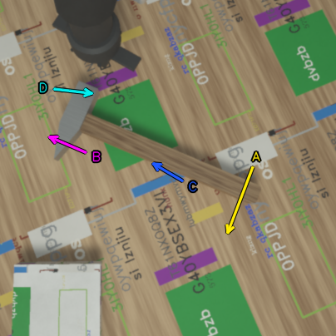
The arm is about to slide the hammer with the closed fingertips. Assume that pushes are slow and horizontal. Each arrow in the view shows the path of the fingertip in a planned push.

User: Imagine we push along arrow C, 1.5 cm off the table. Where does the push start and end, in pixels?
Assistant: From [182, 180] to [153, 163]

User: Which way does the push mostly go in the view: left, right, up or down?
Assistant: left

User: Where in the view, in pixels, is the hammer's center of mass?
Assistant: [88, 121]

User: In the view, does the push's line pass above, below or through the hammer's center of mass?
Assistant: Through it

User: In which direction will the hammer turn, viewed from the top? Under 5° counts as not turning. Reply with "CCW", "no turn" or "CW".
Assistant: no turn
